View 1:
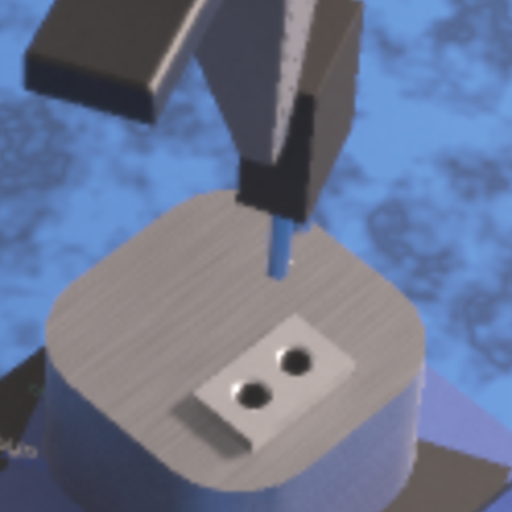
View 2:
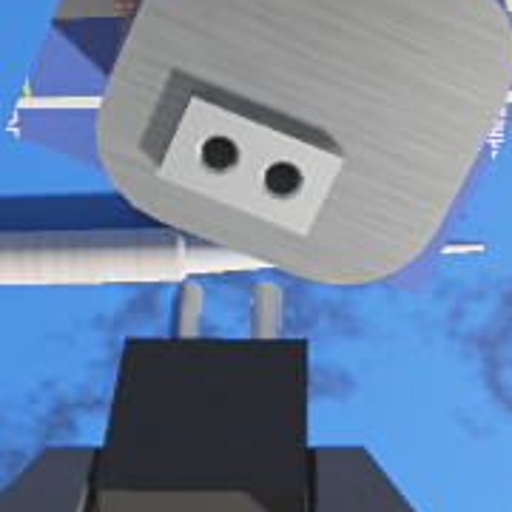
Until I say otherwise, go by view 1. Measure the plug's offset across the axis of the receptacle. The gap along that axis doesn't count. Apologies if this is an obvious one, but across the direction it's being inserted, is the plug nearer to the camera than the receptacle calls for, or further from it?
nearer

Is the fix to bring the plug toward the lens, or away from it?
Away from the lens, 1.2 mm.

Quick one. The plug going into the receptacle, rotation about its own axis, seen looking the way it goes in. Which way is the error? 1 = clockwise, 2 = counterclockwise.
2

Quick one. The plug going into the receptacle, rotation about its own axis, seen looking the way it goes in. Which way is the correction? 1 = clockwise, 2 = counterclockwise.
1
